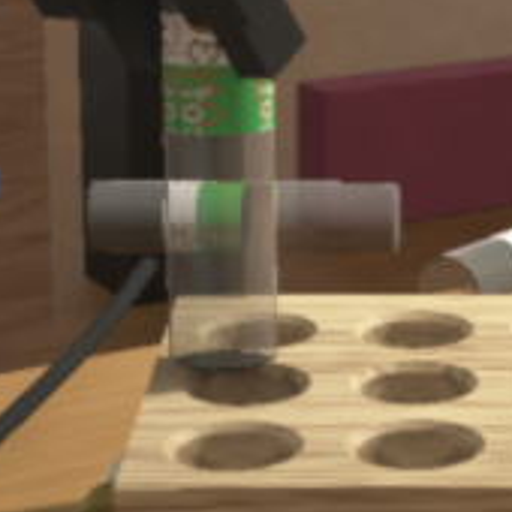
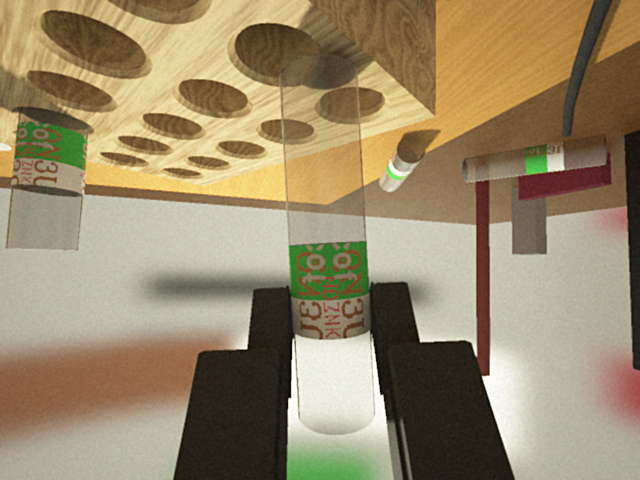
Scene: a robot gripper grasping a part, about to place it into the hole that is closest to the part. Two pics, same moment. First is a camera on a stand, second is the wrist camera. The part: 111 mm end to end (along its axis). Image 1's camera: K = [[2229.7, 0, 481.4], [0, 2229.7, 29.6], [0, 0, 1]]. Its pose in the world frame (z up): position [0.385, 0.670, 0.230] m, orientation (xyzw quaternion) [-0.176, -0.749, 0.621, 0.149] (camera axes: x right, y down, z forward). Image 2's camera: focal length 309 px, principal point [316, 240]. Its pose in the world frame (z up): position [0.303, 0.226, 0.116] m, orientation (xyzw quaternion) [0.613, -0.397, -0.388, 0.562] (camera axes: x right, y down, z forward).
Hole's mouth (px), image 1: [246, 383]
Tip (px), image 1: [223, 360]
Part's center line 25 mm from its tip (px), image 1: [221, 256]
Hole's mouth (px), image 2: [277, 60]
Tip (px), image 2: [318, 74]
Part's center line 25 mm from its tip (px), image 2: [322, 150]
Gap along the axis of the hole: 1.5 mm
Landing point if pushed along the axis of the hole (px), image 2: [318, 70]
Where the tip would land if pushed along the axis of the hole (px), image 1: [223, 366]

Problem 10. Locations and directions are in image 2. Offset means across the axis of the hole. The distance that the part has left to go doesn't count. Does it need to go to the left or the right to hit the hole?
left

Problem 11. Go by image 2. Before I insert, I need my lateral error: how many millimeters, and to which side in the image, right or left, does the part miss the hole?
13.1 mm, right

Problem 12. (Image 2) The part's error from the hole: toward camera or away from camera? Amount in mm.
Away from camera, 3.6 mm.

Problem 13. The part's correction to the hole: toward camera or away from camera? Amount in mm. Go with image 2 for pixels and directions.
Toward camera, 3.6 mm.

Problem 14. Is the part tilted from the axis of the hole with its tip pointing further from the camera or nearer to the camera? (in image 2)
Nearer

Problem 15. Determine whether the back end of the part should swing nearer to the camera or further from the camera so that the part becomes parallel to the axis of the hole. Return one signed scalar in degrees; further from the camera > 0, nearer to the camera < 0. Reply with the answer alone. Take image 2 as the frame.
-3.9

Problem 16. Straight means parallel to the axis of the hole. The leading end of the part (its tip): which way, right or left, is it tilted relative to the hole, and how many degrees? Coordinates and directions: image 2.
Left, 5.2°

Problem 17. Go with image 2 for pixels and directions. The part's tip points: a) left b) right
a

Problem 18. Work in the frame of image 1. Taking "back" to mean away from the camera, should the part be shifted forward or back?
forward
